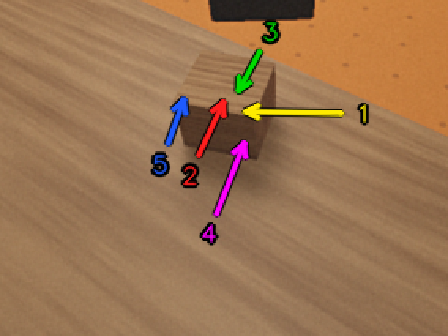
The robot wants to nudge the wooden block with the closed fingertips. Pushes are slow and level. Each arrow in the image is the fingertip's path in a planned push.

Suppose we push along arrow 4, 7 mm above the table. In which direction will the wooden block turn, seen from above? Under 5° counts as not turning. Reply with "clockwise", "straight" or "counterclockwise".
counterclockwise
